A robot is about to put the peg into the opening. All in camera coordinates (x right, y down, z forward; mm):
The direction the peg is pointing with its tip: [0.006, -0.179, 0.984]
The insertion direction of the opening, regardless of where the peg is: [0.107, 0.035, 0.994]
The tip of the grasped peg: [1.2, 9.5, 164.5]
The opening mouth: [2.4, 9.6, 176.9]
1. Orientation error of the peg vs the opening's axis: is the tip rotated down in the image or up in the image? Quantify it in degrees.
12 degrees up
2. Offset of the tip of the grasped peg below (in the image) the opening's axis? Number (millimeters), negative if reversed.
0.3
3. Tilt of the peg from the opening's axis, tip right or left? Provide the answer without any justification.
Left
